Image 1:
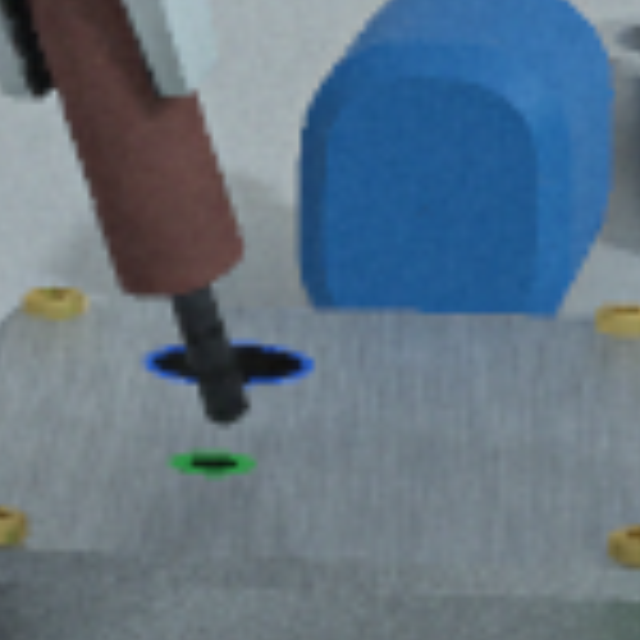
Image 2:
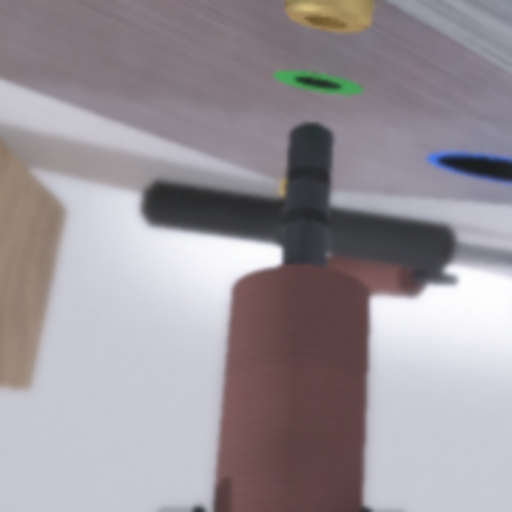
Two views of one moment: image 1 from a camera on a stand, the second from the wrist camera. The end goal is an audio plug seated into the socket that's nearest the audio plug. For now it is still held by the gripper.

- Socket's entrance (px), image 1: [212, 463]
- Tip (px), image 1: [230, 416]
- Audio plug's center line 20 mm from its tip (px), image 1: [160, 197]
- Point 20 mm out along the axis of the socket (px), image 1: [218, 216]
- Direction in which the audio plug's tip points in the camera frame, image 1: [0.27, 0.89, 0.36]
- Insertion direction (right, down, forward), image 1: [-0.02, 0.99, 0.15]
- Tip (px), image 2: [311, 129]
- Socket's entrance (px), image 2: [318, 82]
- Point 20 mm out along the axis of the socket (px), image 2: [271, 342]
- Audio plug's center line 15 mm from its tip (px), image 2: [300, 307]
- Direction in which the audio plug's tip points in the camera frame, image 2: [0.02, -0.85, 0.53]
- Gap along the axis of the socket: 3 mm
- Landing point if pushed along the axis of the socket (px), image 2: [319, 88]
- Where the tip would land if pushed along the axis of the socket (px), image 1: [229, 457]

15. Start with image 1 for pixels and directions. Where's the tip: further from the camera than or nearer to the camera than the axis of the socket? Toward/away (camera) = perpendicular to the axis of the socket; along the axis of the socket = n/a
Further

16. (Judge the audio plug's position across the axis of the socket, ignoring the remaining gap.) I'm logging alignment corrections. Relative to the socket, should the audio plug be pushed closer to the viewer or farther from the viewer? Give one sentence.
It should be pushed closer to the viewer.

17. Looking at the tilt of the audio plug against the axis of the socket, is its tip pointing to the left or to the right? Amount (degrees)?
Right, 17°

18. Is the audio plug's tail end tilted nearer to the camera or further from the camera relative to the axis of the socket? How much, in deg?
Nearer, 13°

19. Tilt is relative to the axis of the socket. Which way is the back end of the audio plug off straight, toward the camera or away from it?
Toward the camera, by 13°.
